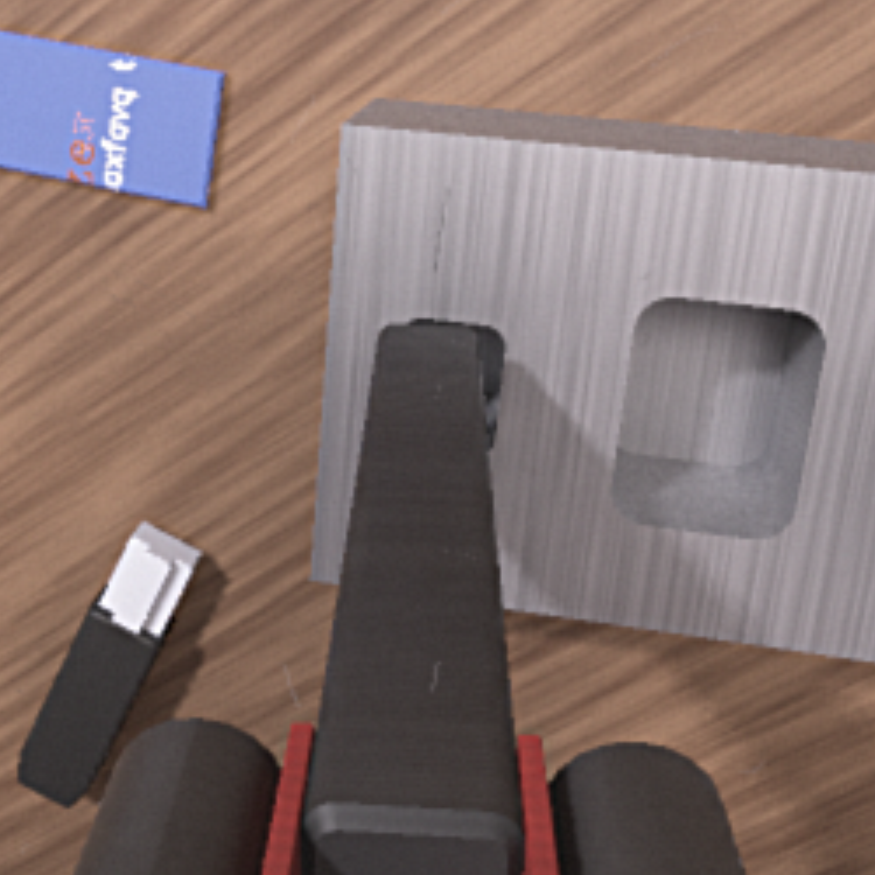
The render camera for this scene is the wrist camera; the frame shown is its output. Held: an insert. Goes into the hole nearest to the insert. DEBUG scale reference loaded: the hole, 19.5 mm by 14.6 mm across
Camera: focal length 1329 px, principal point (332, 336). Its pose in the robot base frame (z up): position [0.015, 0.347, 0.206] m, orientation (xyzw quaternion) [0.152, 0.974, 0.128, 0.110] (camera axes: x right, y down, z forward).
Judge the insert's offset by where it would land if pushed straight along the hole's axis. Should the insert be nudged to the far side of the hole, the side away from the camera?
Yes

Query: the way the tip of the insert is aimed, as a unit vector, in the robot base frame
[0.09, -0.03, -1.00]

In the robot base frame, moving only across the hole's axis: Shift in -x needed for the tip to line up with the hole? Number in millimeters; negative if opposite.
0

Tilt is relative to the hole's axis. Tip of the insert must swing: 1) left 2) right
2

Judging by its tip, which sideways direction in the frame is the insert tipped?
Left

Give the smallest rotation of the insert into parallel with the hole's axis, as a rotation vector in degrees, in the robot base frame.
[2, 5, 0]

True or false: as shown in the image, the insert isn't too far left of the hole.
False

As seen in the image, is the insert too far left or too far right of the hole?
Too far left

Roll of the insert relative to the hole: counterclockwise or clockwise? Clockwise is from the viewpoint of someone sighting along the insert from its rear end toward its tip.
counterclockwise

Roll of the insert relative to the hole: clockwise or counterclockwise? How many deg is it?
3° counterclockwise

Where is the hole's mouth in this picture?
(447, 388)

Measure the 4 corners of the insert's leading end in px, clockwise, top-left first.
(386, 328), (470, 331), (466, 446), (383, 443)

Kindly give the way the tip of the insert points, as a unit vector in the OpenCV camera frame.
[0.08, -0.29, 0.95]

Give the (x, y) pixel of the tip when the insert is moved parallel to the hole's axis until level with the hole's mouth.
(435, 361)

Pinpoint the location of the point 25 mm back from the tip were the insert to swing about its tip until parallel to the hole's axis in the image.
(402, 459)
